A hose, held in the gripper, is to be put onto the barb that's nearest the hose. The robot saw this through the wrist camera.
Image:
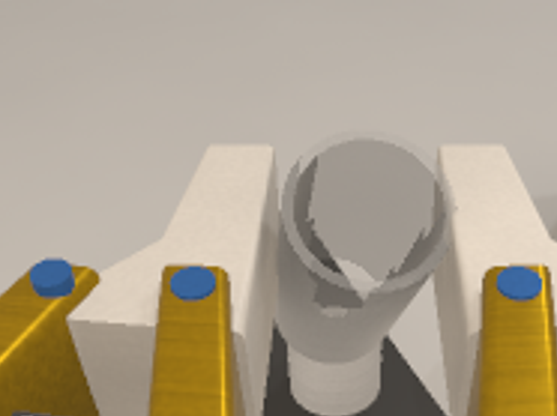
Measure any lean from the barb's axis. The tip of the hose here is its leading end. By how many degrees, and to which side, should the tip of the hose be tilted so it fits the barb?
6° to the right
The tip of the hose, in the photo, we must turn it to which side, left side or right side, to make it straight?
right
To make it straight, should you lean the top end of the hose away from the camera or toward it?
away
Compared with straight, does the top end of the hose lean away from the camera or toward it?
toward
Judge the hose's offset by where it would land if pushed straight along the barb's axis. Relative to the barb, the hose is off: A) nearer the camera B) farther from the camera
A
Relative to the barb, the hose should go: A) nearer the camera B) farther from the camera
B
